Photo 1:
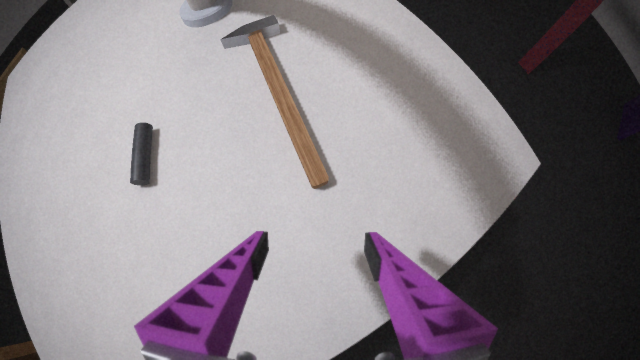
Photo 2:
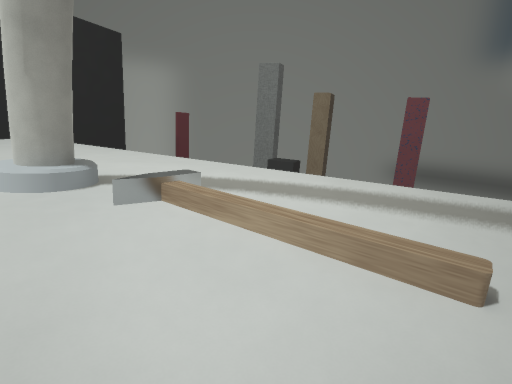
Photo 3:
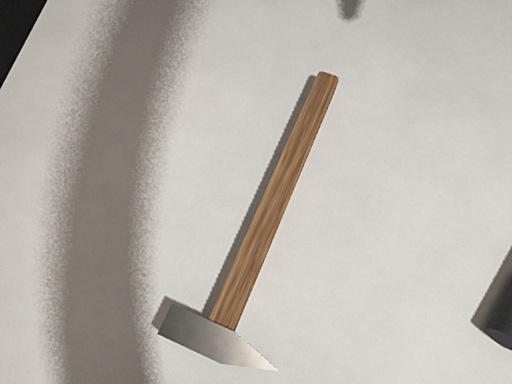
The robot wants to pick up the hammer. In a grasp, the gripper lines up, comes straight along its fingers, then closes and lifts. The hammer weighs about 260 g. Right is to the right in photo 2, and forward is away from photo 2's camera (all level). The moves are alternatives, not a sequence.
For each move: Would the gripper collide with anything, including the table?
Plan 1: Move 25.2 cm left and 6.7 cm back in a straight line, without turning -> No
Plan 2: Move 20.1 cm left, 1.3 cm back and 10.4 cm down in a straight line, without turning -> Yes
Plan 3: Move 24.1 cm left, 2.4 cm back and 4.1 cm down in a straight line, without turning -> No
